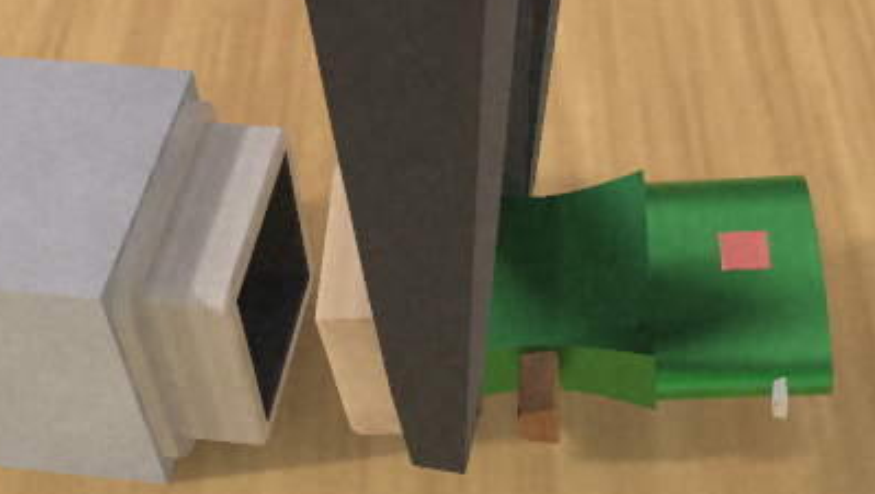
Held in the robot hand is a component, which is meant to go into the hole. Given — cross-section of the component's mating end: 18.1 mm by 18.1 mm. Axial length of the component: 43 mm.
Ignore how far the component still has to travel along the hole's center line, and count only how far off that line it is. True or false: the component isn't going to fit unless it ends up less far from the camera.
False

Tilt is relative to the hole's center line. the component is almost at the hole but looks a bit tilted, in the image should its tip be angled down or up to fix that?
its tip should be angled up.

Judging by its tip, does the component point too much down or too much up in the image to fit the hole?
down

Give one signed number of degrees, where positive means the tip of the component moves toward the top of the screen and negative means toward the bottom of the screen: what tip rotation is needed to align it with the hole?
7
